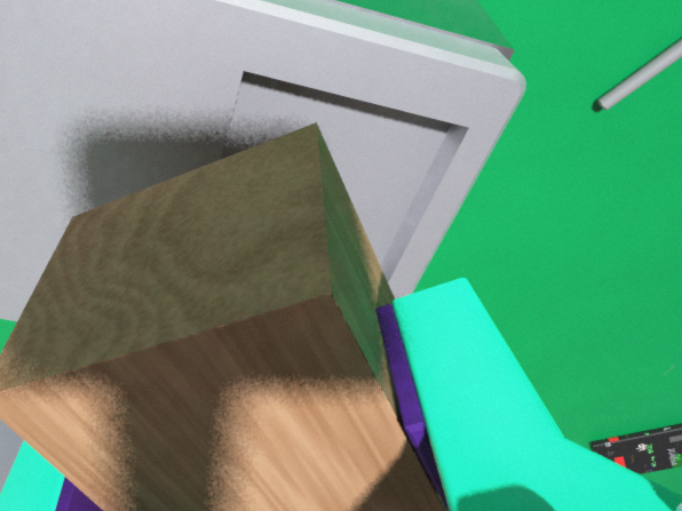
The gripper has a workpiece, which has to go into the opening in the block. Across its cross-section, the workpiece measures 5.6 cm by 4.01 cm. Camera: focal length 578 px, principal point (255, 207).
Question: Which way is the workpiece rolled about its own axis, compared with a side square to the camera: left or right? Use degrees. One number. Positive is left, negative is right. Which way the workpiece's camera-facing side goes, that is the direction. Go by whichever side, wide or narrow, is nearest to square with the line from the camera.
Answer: 26
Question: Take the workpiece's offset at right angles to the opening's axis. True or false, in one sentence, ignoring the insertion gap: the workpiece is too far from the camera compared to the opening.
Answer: False, it is not too far from the camera.
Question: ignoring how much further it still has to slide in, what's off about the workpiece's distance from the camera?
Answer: it's too close
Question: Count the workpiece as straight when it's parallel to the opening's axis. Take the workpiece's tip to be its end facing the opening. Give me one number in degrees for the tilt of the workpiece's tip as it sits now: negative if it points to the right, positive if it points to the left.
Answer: -3°
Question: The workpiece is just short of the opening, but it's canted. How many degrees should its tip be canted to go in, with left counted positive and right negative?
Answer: +3°
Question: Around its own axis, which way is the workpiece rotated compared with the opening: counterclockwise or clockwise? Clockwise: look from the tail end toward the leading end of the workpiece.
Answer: Counterclockwise
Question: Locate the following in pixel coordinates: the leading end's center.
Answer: (266, 303)
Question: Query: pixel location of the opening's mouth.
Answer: (309, 228)
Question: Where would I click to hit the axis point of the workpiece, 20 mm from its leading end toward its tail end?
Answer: (262, 403)
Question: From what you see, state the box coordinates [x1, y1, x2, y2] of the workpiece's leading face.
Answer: [72, 121, 429, 423]
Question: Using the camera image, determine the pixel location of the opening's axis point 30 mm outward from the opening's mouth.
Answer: (323, 338)
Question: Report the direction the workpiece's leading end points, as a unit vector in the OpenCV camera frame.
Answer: [0.05, -0.57, 0.82]
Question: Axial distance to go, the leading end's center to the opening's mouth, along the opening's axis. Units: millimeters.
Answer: 24 mm
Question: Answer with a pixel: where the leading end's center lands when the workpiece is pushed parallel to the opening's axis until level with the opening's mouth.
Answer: (264, 220)
